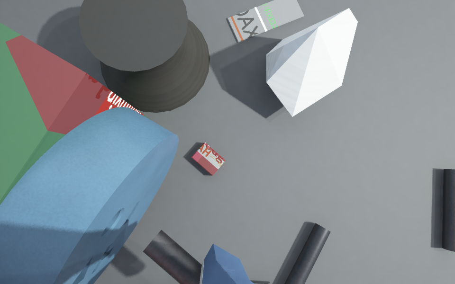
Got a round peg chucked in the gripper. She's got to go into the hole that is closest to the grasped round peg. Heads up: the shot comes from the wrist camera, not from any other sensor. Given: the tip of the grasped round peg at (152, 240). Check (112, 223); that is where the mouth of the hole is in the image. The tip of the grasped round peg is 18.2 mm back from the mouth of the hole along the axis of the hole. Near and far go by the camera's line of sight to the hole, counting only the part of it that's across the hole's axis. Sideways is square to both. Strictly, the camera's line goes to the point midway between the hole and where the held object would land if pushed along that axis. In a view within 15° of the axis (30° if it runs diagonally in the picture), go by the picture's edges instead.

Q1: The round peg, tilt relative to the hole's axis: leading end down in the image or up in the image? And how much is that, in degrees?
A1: up, 10°
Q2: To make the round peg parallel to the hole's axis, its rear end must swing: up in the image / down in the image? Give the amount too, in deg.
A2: up, 10°
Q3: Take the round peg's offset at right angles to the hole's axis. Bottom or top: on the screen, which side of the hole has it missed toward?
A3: top
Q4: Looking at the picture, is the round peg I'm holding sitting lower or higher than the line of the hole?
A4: higher
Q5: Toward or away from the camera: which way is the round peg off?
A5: Away from the camera
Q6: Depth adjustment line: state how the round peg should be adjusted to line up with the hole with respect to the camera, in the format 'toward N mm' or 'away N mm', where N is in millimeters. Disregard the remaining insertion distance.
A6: toward 6 mm
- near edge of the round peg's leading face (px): (152, 240)
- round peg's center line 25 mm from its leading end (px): (193, 276)
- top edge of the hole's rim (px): (122, 210)
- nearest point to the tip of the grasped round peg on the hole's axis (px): (148, 244)
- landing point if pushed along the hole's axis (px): (118, 220)
